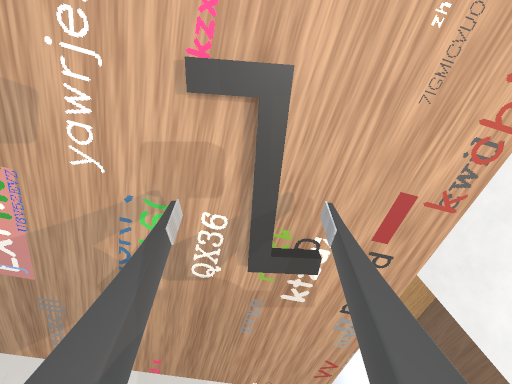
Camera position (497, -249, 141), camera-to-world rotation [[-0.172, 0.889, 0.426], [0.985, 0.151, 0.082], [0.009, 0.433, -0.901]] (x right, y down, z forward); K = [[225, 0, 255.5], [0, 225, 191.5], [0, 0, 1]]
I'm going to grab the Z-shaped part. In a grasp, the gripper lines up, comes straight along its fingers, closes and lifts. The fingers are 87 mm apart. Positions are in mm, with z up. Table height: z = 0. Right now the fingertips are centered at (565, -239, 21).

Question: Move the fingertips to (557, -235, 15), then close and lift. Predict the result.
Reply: The fingers miss it, and close on air.
